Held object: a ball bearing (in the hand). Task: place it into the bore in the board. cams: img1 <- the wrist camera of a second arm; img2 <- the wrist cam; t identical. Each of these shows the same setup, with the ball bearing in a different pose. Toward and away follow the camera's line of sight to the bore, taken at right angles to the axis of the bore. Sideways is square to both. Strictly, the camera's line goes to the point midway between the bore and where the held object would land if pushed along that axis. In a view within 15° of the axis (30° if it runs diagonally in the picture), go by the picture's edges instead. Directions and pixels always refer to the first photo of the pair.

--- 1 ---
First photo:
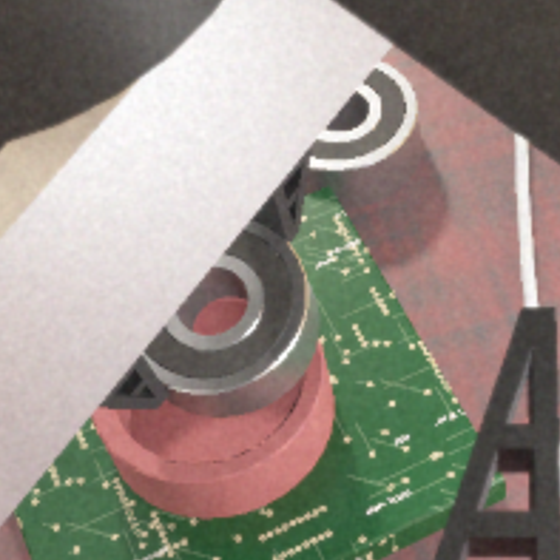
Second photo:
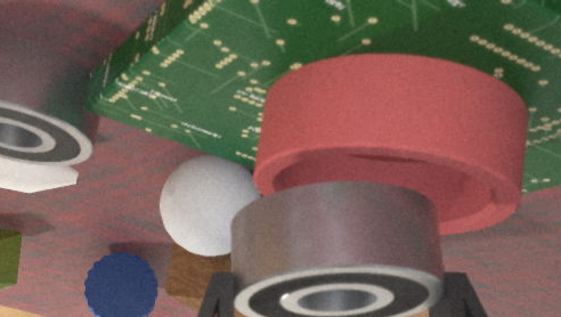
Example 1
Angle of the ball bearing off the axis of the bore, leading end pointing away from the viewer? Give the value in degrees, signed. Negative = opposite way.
10

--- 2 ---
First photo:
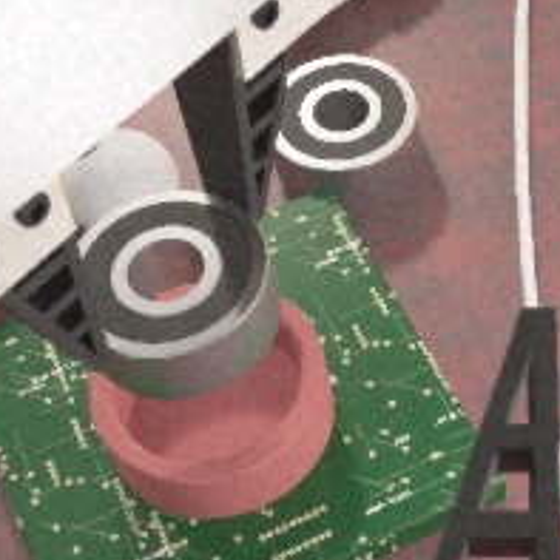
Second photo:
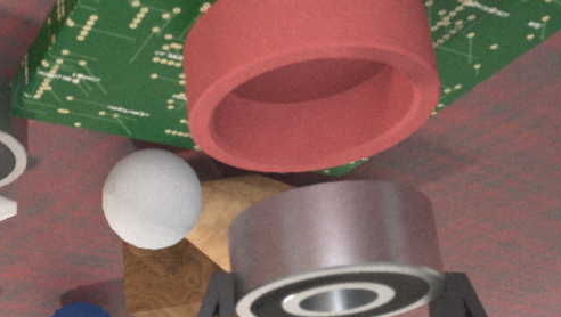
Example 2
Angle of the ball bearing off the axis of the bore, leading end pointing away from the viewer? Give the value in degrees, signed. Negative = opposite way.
0

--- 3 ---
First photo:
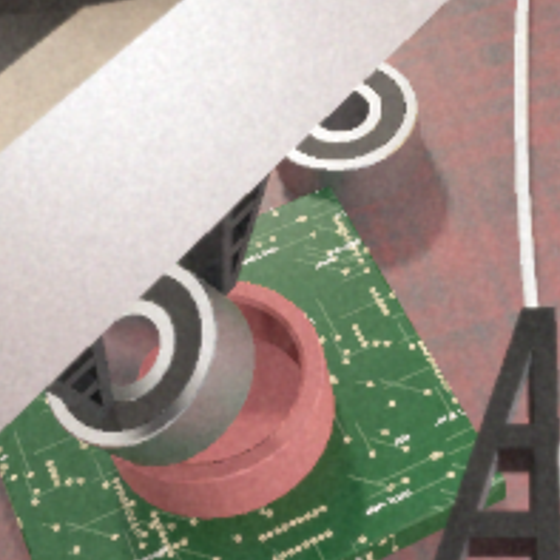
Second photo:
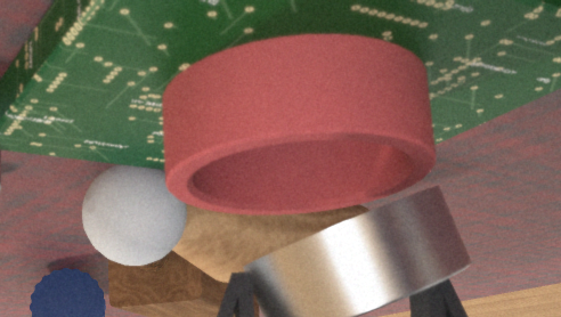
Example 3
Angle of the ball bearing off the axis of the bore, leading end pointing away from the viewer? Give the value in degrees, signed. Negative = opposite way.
3
